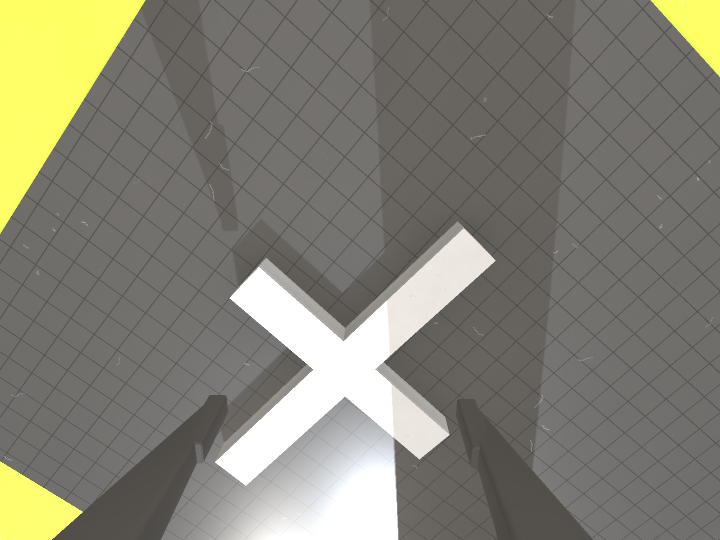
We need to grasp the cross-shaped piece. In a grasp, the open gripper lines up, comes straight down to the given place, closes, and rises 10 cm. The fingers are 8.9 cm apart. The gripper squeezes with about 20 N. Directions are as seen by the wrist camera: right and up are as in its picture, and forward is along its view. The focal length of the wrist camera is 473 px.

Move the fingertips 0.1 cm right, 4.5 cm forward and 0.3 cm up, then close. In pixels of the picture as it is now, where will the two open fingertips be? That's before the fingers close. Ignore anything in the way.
(256, 370) and (440, 373)

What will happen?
It's held firmly, and lifts cleanly.
